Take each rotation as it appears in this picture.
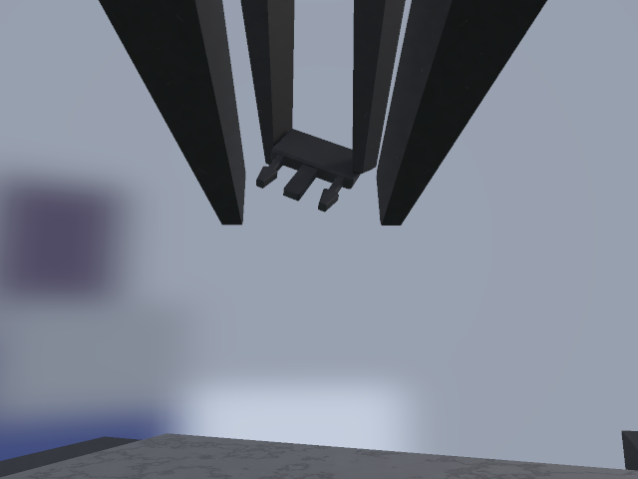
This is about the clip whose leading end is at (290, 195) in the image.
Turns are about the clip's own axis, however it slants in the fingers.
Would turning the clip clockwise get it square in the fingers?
No
